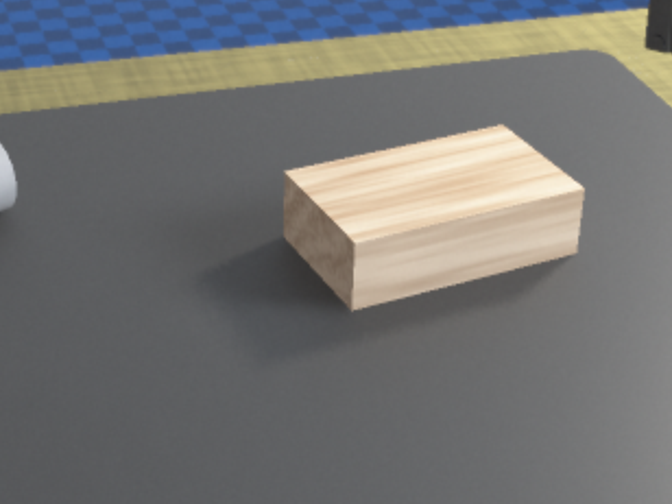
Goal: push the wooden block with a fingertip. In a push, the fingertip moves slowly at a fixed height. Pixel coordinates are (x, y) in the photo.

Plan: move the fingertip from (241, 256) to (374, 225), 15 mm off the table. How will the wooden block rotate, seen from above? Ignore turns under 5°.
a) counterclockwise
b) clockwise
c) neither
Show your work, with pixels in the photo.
In the photo, it goes mostly right.
The center of mass is at (431, 212).
The push's line passes through the center of mass.
Pushing right, through the center of mass, slides it with almost no turn.
Answer: c
